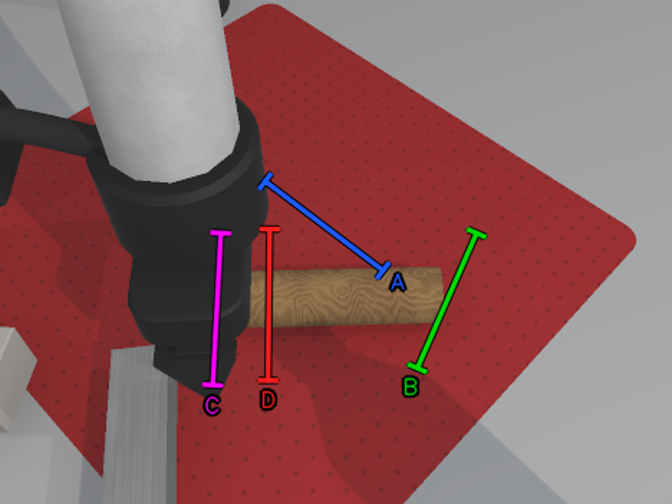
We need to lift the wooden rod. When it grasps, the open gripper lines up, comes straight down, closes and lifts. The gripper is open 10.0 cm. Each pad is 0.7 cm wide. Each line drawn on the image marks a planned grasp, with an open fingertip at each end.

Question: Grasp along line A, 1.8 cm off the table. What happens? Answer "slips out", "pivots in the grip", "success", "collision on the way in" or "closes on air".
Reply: collision on the way in
